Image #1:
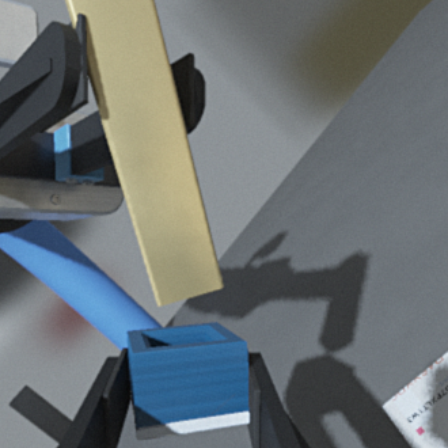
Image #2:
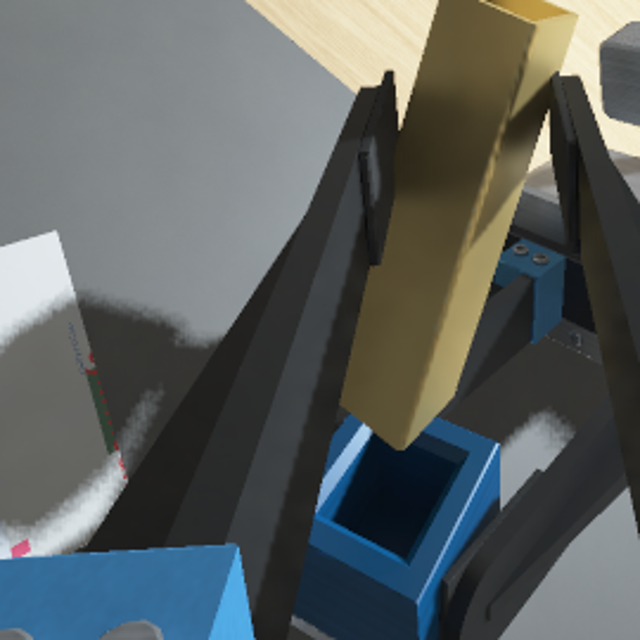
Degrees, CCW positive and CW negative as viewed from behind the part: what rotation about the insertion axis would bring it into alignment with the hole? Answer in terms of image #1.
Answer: 5°
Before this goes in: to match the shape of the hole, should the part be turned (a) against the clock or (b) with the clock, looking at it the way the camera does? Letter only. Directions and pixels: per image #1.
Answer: a
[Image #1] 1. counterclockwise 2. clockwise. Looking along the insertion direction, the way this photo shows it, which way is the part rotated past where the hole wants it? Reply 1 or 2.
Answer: 2
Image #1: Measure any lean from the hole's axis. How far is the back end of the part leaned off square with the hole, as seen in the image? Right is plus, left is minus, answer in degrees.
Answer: -11°
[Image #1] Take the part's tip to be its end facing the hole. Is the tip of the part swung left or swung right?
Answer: It's swung right.
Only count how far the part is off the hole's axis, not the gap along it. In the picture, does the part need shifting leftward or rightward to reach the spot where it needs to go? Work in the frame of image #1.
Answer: It needs shifting leftward.
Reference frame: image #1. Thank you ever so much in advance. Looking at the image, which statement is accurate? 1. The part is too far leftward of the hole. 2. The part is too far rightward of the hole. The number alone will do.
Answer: 2
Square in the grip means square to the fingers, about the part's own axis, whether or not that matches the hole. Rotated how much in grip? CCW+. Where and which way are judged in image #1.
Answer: -30°
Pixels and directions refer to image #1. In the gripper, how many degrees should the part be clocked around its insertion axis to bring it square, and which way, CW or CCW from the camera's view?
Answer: 30° CCW
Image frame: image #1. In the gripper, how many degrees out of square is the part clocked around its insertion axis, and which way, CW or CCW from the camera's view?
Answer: 30° CW
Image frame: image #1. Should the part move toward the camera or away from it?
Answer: away
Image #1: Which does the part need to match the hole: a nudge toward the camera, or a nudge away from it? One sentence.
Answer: It needs a nudge away from the camera.
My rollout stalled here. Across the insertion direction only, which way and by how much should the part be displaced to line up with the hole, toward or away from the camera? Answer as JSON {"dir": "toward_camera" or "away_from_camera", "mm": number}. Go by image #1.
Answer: {"dir": "away_from_camera", "mm": 5}
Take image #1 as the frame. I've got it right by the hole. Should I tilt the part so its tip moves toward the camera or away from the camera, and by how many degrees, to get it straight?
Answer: Tip toward the camera, 14°
